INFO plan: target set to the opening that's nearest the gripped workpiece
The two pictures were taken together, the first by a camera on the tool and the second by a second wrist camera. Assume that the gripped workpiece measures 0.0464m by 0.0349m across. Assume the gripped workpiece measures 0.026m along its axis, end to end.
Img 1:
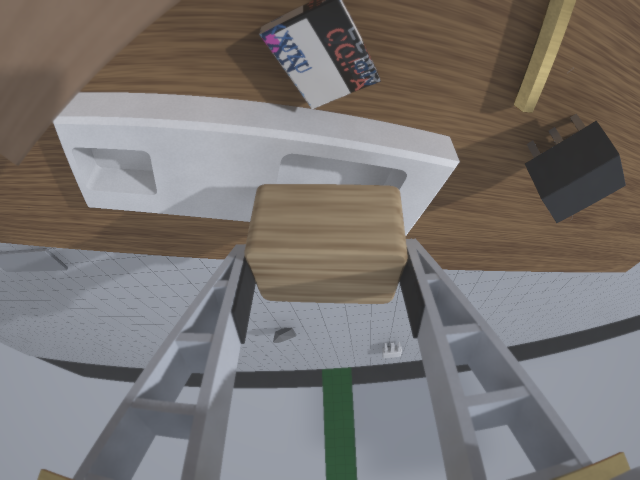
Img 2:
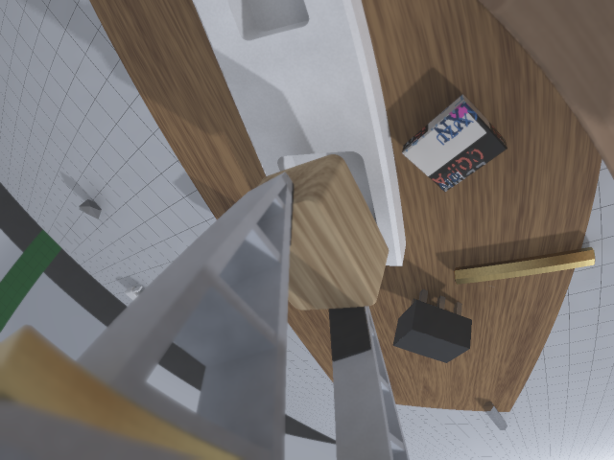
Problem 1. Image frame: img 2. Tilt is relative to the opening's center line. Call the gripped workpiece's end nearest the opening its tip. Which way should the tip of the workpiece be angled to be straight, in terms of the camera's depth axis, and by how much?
Toward the camera, 4°
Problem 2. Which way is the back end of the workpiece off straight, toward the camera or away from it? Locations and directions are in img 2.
Toward the camera, by 4°.
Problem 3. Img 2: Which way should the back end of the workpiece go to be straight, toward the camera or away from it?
Away from the camera, by 4°.
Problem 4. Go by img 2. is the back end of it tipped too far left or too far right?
left
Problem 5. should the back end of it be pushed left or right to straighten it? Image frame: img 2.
right
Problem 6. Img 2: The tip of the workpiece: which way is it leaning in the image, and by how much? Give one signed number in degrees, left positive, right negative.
-2°
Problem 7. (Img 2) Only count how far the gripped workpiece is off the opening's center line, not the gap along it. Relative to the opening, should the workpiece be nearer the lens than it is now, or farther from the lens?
Farther
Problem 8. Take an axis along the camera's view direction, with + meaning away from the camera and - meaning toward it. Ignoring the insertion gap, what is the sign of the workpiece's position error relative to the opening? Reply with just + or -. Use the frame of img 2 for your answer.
-
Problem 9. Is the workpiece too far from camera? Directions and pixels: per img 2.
No
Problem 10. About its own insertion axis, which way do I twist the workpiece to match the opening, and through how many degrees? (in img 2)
Clockwise, through 14 degrees.
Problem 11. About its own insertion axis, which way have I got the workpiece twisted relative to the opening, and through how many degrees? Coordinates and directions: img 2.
Counterclockwise, through 14 degrees.
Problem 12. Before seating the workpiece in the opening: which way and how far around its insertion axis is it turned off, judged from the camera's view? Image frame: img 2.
counterclockwise 14°
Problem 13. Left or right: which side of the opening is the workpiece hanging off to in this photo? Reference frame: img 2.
right
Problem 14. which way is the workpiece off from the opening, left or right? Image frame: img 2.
right
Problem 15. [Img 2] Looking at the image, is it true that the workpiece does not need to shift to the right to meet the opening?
Yes
